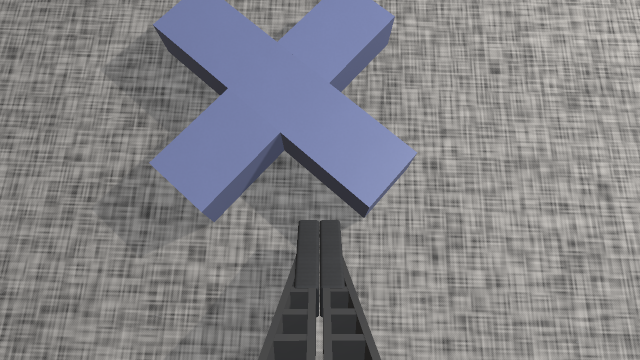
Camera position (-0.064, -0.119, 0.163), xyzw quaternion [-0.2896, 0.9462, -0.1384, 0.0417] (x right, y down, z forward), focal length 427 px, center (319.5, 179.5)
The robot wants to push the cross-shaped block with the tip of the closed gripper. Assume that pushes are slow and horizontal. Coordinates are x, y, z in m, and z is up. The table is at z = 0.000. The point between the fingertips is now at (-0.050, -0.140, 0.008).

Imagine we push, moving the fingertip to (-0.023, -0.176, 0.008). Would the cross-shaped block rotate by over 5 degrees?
Yes

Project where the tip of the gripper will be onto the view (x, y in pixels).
(314, 121)

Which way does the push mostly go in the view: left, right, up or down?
up

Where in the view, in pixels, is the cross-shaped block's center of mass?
(280, 97)
